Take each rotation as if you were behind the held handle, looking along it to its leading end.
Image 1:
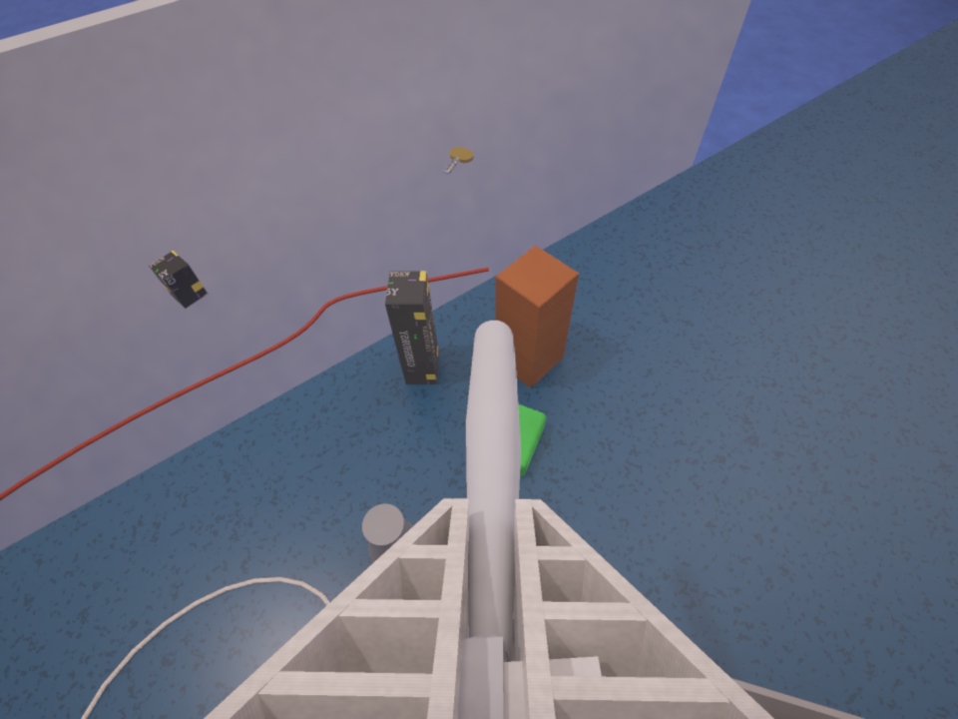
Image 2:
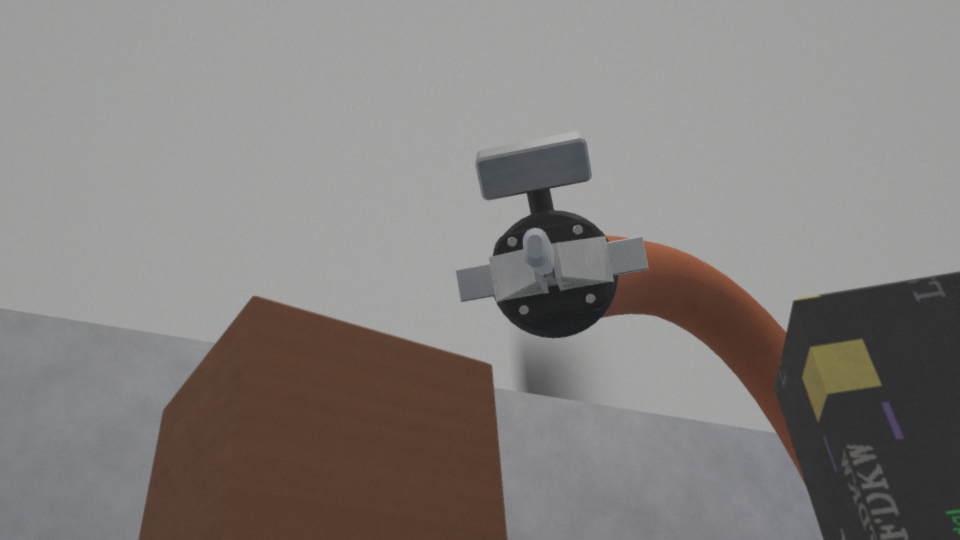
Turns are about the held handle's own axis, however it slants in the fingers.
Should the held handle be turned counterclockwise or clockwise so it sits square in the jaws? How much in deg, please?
7° clockwise
